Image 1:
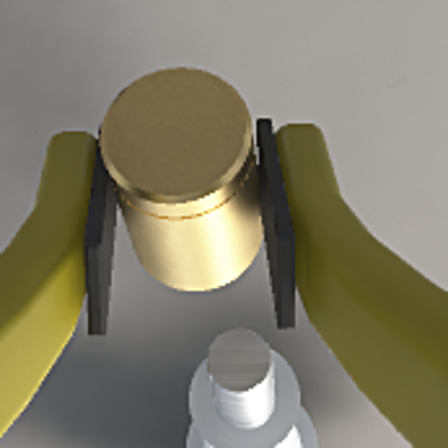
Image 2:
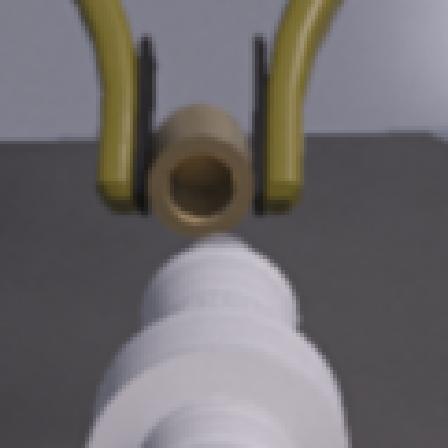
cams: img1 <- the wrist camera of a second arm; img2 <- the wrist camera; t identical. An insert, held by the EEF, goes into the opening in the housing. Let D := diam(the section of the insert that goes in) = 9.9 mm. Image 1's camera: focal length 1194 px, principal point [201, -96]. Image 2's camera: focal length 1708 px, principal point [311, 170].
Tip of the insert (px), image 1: [239, 359]
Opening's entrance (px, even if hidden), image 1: [196, 225]
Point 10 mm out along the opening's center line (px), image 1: [204, 258]
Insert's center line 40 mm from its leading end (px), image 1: [249, 435]
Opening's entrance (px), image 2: [201, 187]
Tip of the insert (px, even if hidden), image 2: [219, 272]
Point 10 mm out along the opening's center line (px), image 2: [201, 204]
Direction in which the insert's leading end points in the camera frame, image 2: [-0.05, -0.24, 0.97]
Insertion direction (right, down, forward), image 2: [-0.07, -0.24, 0.97]
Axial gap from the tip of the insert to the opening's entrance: 46 mm
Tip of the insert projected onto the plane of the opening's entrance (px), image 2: [213, 181]
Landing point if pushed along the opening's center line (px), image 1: [212, 231]
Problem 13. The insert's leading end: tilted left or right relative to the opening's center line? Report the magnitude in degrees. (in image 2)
Right, 1.2°
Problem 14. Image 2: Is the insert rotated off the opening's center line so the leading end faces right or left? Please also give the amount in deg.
Right, 1.2°
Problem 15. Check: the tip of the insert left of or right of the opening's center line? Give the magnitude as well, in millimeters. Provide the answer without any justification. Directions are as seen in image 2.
Right, 2 mm
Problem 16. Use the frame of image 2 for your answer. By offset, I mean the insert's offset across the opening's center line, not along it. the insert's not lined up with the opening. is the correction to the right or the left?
to the left
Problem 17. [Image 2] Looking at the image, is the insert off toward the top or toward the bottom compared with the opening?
It's off toward the top of the image.
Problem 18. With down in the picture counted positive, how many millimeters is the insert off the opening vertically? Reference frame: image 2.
-1 mm
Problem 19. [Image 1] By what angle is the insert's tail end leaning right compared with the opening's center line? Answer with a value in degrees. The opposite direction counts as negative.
-1.1
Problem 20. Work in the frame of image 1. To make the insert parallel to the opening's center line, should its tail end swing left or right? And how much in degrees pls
Right, 1.1°
